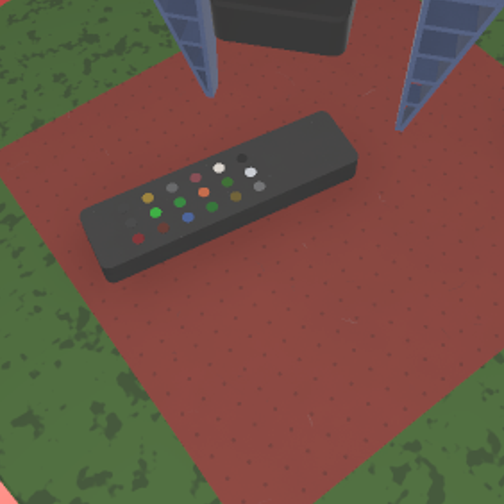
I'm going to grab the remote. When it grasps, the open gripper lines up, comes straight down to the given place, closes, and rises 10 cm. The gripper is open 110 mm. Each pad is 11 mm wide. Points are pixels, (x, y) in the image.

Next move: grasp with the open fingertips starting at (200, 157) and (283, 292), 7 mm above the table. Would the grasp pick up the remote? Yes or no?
Yes
